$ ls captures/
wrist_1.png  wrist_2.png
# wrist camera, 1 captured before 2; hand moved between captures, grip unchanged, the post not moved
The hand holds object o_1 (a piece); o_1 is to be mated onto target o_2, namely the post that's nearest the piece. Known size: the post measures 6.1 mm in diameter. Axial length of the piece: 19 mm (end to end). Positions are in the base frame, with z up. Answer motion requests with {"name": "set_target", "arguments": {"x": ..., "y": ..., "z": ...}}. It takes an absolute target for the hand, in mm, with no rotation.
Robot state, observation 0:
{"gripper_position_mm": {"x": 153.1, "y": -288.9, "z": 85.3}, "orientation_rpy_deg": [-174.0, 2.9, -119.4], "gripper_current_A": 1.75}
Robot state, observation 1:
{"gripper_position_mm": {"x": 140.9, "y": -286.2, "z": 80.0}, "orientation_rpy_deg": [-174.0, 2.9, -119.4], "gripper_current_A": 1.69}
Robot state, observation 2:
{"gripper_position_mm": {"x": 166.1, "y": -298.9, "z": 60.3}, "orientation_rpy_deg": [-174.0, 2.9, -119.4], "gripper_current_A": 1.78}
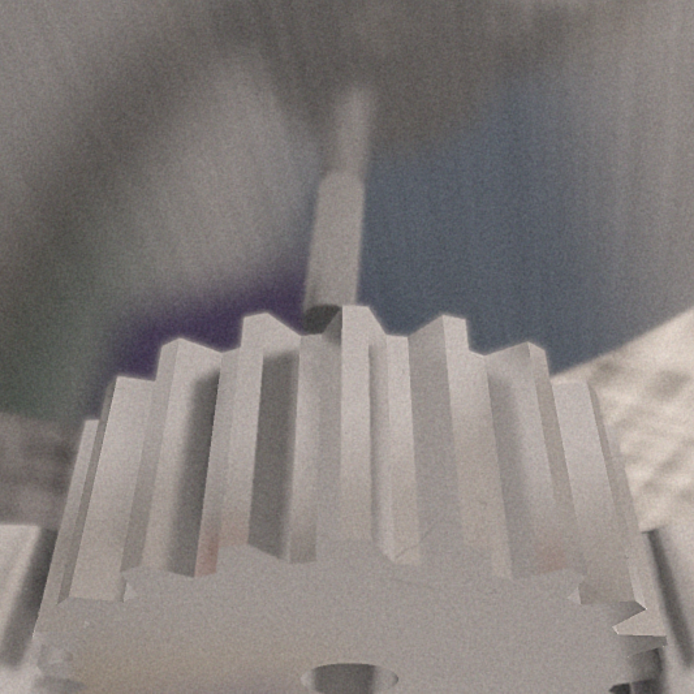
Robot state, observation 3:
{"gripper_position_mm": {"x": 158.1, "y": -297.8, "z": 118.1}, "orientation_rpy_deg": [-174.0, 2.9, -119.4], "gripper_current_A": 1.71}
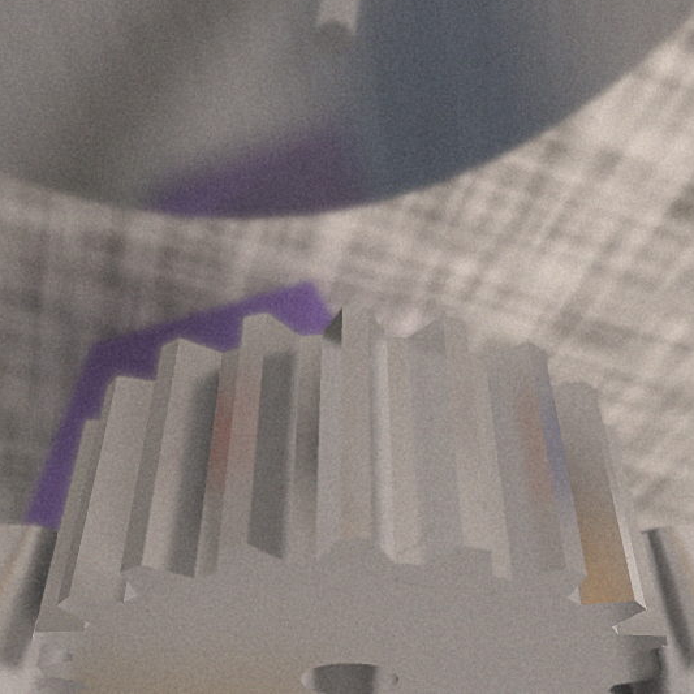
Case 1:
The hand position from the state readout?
{"x": 158.1, "y": -297.8, "z": 118.1}

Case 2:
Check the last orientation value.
[-174.0, 2.9, -119.4]

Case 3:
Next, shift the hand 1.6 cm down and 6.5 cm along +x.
{"name": "set_target", "arguments": {"x": 223.1, "y": -297.8, "z": 102.1}}
